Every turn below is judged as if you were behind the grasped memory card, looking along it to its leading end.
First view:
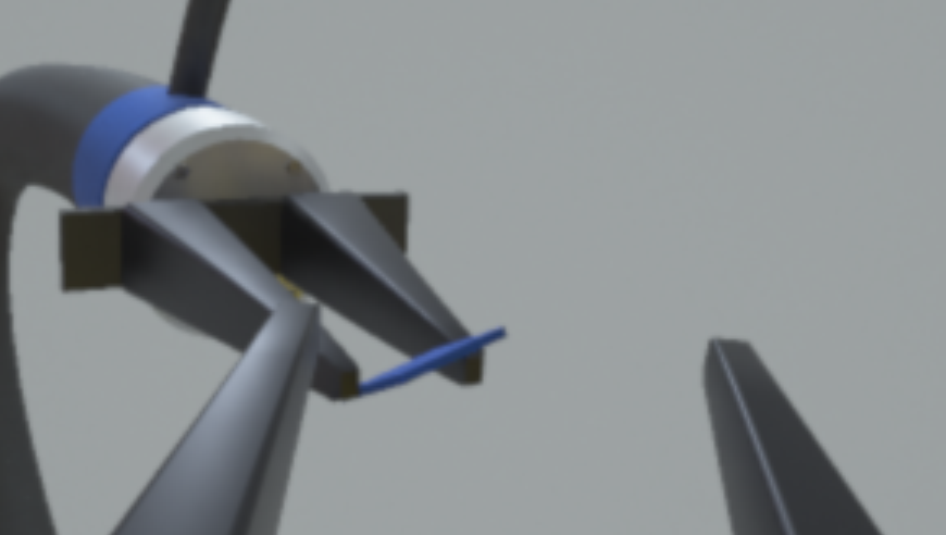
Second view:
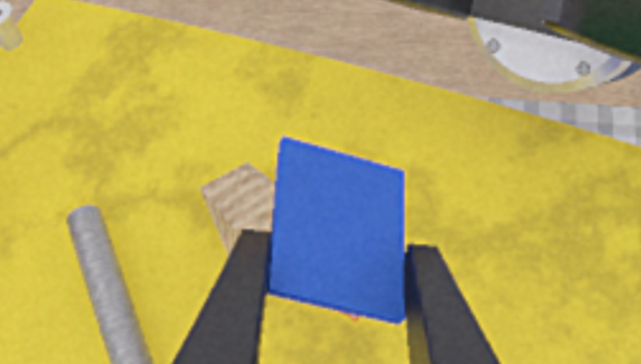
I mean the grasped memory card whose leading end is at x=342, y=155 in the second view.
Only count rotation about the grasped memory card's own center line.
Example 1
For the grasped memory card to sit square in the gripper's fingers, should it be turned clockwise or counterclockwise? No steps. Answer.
Counterclockwise
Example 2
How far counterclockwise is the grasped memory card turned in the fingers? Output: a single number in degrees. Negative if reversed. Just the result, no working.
-16.8
